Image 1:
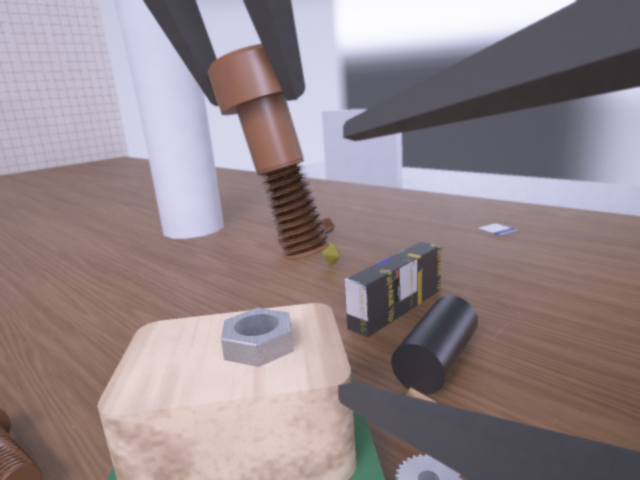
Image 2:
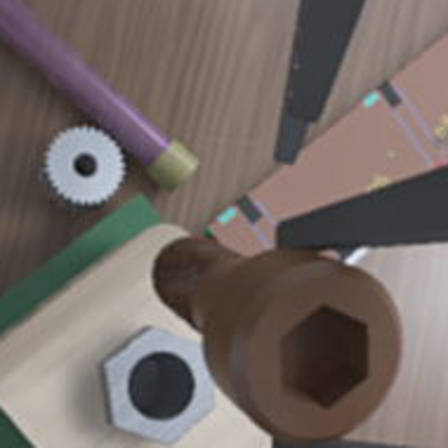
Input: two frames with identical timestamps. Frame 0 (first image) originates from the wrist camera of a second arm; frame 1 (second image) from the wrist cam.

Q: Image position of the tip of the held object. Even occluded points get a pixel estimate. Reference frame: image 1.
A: (307, 251)
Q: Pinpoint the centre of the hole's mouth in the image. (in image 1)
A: (256, 324)
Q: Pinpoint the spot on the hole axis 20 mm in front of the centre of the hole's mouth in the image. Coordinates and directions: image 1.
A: (250, 273)
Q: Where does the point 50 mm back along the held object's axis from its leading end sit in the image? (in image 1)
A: (258, 96)
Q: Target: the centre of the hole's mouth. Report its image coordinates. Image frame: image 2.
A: (161, 386)
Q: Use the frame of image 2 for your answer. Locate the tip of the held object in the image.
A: (188, 274)
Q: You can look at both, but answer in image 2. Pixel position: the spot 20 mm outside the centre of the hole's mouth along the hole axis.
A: (185, 390)
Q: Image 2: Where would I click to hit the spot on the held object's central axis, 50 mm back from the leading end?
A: (288, 335)
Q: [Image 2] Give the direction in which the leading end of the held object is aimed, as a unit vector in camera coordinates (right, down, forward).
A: [-0.33, -0.21, 0.92]
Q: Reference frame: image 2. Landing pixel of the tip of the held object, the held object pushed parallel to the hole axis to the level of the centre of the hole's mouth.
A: (151, 284)
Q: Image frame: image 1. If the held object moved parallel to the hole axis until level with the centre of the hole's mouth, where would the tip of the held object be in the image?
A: (314, 335)
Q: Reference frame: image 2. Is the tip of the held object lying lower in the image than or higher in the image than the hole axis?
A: Higher
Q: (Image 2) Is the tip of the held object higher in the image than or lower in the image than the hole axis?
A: Higher
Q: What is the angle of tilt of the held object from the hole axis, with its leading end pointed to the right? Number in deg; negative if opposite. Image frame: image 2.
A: -1
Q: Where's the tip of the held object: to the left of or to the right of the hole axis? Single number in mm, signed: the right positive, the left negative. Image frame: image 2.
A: -2
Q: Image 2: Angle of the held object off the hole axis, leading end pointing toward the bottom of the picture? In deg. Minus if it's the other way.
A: -15
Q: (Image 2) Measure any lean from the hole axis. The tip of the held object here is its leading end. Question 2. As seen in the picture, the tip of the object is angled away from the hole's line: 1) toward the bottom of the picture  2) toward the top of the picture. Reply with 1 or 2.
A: 2
